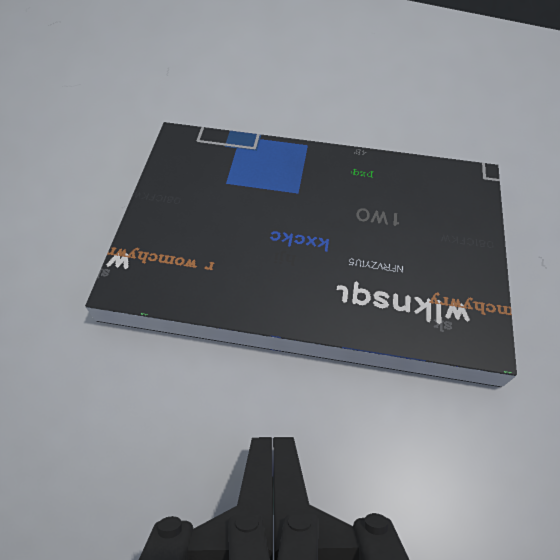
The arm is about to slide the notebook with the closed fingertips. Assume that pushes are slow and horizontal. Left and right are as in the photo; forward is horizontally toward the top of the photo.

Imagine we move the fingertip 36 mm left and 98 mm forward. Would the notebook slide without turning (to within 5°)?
No.

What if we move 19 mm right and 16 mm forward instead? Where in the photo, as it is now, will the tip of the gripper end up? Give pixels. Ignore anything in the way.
[336, 410]

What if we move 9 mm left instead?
[242, 465]

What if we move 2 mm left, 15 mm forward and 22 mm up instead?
[266, 388]
